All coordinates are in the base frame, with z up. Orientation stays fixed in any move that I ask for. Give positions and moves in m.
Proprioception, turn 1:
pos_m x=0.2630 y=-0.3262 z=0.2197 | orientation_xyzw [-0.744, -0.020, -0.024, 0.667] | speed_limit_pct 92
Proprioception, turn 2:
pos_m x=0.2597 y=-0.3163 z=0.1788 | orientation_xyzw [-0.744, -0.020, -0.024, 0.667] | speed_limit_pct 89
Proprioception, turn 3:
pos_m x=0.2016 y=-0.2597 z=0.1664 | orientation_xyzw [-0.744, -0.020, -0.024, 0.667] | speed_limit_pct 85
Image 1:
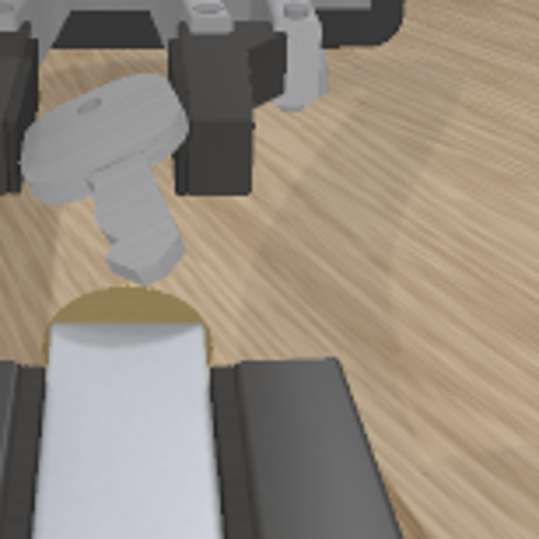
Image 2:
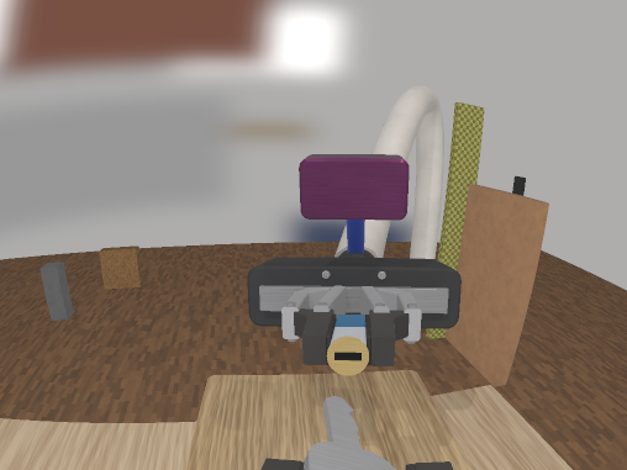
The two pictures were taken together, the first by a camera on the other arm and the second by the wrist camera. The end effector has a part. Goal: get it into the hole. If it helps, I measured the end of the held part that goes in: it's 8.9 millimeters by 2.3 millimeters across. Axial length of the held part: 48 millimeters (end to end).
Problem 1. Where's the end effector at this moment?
x=0.2016 y=-0.2597 z=0.1664

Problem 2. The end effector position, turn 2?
x=0.2597 y=-0.3163 z=0.1788
